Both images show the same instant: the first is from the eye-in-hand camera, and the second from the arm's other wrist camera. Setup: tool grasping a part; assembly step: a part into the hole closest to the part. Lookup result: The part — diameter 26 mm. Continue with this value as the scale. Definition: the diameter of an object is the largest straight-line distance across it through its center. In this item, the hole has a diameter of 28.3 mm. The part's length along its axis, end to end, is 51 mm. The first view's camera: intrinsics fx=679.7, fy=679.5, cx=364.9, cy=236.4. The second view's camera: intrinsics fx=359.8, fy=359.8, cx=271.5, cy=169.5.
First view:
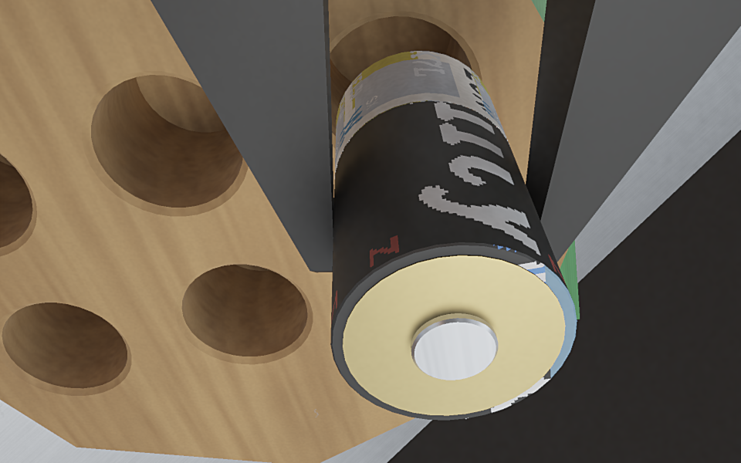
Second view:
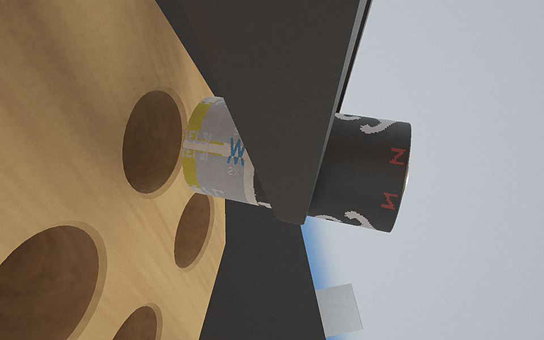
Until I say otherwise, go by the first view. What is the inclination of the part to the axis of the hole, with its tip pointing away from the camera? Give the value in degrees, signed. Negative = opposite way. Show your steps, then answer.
If it were straight, the part would be seen about 27° from end-on
It's seen about 27° from end-on
Its back end leans 27 - 27 = 0°
=> 0
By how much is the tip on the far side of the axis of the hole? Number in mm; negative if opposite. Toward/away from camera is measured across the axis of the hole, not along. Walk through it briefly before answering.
The first view: tip at (414, 126), hole at (396, 96)
The second view: tip at (205, 145), hole at (159, 143)
Let g be the gap along the axis, d the offset away from the first view's camera, and s the offset to the right in the first view
s ≈ 2.2 mm
In the first view it looks 5.2 mm out along the axis: 0.42 g + 0.91 d - 0.02 s = 5.2
In the second view it looks 11.6 mm out along the axis: 0.85 g + 0.38 d + 0.36 s = 11.6
Solving: g = 12.8 mm, d = -0.1 mm
=> -0.1
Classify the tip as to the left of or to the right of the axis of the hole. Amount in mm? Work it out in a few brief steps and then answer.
Tip at (414, 126), hole at (396, 96)
Gap along the axis ≈ 12.7 mm
Pushed straight in, it lands at (408, 93)
Its miss has a component of 12.5 px to the right
Scale that way ≈ 5.57 px/mm
Offset = 12.5 / 5.57 = 2.2 mm
=> Right, 2.2 mm
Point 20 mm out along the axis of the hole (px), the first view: (404, 150)
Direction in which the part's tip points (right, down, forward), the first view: [-0.02, -0.59, 0.81]
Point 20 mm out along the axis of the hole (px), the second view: (227, 155)
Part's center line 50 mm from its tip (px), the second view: (399, 178)
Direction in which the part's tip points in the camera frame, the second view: [-0.96, -0.17, 0.24]
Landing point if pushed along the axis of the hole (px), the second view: (163, 137)
